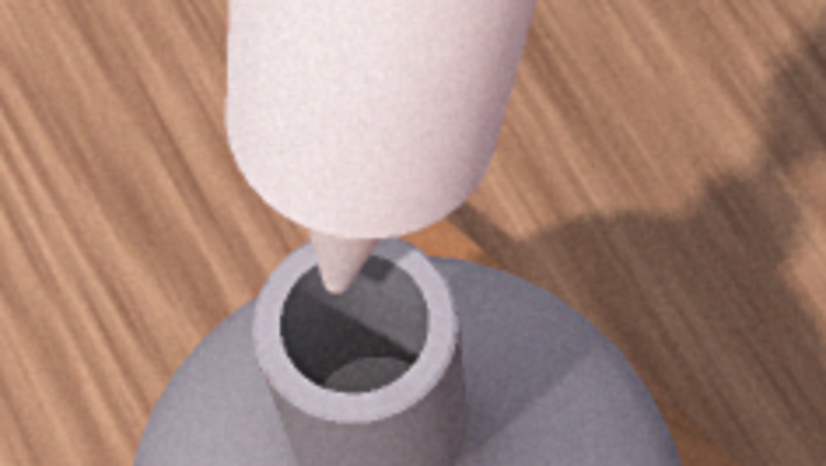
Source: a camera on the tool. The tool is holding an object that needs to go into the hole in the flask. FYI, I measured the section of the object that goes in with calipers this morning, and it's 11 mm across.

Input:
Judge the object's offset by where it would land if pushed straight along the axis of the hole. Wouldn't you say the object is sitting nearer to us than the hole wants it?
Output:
No
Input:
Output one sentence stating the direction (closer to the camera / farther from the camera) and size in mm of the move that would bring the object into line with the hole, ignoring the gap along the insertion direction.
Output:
Move it 3 mm closer to the camera.
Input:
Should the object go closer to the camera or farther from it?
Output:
Closer
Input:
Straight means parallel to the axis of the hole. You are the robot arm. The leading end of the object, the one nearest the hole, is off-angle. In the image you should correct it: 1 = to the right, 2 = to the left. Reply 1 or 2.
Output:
1
